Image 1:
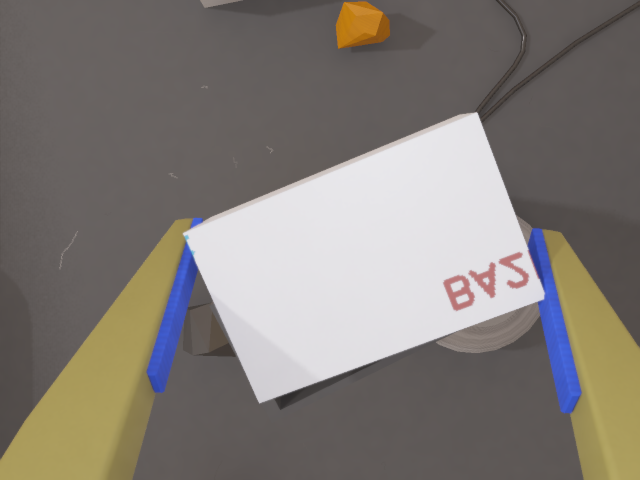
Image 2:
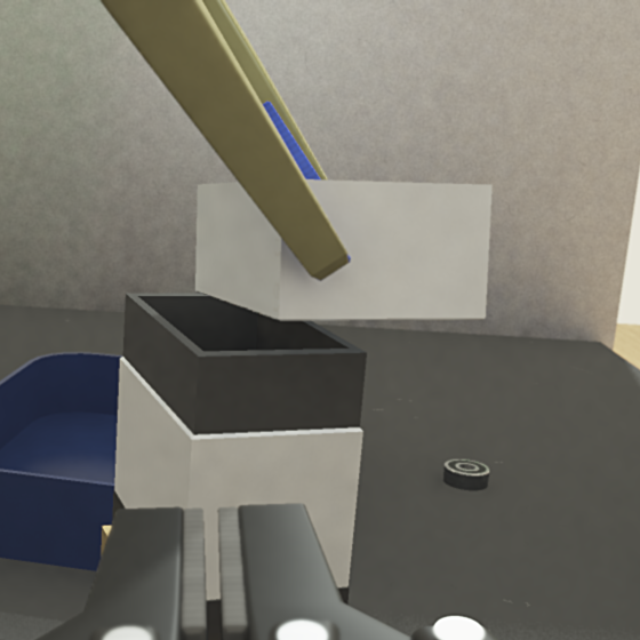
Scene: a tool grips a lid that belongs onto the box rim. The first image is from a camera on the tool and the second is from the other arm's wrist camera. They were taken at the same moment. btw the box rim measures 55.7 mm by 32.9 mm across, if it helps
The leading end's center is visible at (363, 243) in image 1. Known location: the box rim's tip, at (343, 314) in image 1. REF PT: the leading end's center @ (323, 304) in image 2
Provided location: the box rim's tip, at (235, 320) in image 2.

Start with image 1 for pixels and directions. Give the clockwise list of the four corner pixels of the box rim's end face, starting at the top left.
(209, 305), (417, 201), (475, 322), (271, 423)
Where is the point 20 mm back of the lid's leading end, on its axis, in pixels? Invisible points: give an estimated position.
(362, 261)
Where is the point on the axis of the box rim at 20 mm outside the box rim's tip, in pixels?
(350, 336)
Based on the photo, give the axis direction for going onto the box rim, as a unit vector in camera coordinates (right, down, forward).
[-0.03, -0.12, 0.99]
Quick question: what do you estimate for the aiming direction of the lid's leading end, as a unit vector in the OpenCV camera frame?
[0.07, -0.17, 0.98]
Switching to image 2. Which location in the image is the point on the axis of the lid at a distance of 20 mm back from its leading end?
(326, 202)
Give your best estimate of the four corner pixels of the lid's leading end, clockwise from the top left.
(195, 291), (355, 291), (485, 319), (278, 320)
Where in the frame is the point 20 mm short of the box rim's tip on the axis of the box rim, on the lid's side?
(241, 223)
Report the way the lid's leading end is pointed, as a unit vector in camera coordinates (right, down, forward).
[-0.02, 0.99, 0.11]
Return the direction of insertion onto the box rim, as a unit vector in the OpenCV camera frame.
[-0.06, 0.97, 0.23]
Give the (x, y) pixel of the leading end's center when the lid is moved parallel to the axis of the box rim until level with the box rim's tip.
(321, 332)
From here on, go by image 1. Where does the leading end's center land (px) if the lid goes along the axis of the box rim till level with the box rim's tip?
(360, 240)
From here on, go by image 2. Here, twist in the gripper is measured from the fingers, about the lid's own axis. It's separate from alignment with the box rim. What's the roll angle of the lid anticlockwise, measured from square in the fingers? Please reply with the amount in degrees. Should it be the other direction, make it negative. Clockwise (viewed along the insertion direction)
24
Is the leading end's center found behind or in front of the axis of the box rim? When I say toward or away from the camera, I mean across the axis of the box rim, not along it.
In front
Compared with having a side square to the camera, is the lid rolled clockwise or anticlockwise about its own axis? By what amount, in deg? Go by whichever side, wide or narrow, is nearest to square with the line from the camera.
Anticlockwise, 20°
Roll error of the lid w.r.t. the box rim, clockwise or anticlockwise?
Clockwise
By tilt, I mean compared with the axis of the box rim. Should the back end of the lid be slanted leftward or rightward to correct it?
It should be slanted rightward.
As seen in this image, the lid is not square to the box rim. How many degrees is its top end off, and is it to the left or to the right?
3 degrees, to the left
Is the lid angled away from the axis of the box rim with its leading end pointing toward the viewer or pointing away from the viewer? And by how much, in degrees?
Toward, 6°
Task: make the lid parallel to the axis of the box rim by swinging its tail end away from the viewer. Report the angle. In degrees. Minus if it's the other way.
-6
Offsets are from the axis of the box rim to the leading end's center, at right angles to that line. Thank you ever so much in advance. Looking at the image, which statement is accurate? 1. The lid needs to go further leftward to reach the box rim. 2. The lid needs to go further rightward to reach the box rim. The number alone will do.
1
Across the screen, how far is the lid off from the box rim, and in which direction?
17.5 mm to the right
